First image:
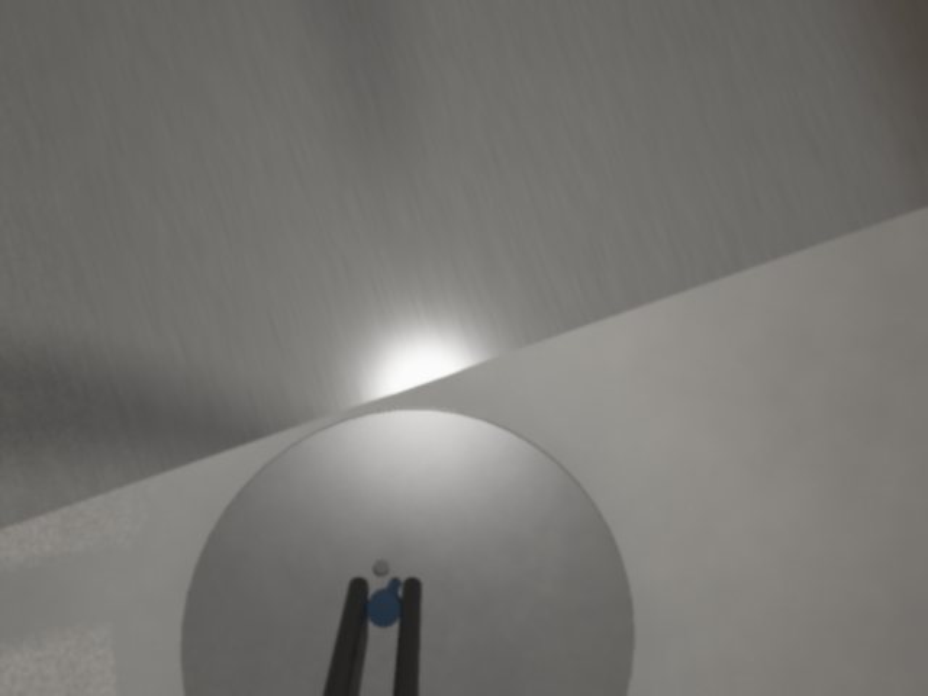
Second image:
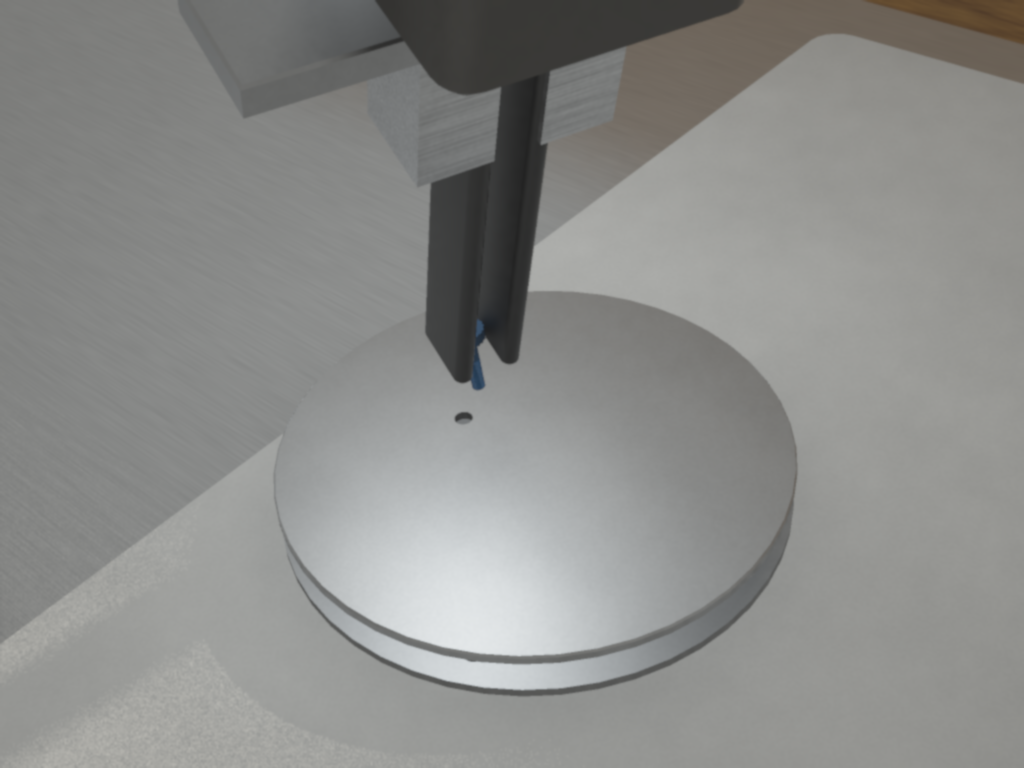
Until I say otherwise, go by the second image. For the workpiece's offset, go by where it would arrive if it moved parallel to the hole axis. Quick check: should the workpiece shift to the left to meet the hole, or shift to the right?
It should shift to the left.
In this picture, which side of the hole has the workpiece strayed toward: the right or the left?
It has strayed toward the right.
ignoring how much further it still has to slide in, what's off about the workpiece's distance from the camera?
it's too far
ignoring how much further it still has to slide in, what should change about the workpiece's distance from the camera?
make it closer
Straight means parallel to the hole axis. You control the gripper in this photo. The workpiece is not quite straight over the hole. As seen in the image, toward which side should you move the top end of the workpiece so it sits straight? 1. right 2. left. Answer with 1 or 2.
1
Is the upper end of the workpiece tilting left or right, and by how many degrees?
Left, 5 degrees
